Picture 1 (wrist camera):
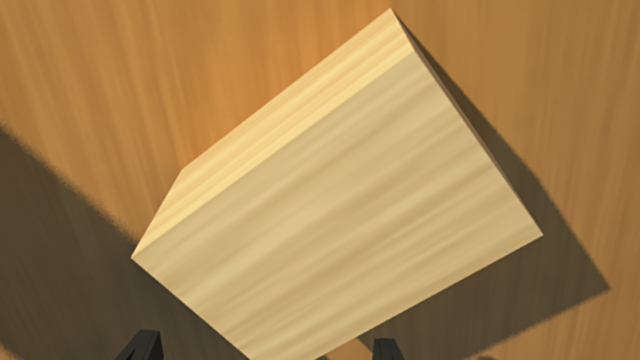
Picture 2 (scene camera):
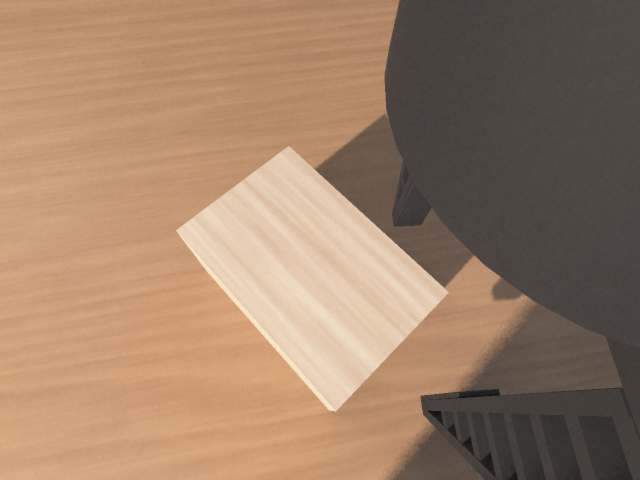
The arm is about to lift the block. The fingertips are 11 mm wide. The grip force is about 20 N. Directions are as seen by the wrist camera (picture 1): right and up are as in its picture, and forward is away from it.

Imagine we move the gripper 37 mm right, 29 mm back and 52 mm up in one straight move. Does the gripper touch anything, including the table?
Yes

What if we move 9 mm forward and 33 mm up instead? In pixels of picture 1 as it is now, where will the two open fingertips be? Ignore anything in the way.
(171, 231) and (369, 237)

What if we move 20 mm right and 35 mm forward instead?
(245, 313) and (417, 319)

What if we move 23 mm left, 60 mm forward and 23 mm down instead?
(151, 351) and (302, 357)

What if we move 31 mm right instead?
(266, 343) and (477, 351)

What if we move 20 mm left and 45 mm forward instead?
(147, 306) and (309, 311)
